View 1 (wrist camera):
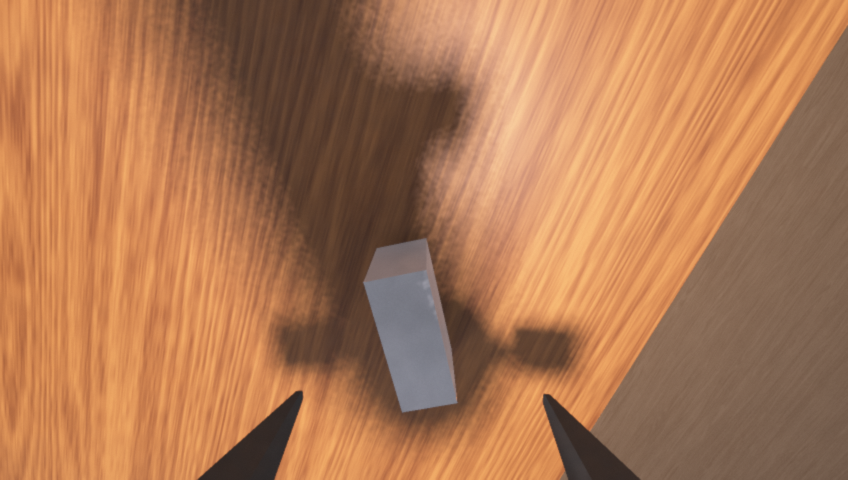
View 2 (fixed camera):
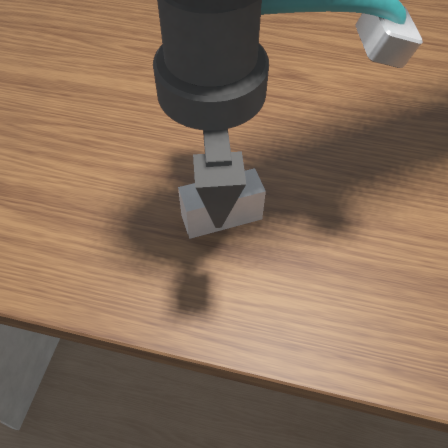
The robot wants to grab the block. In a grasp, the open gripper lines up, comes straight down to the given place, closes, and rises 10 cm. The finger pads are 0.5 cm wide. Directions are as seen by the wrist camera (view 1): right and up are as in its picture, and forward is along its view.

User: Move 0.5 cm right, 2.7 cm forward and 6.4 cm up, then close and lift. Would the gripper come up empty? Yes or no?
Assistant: Yes
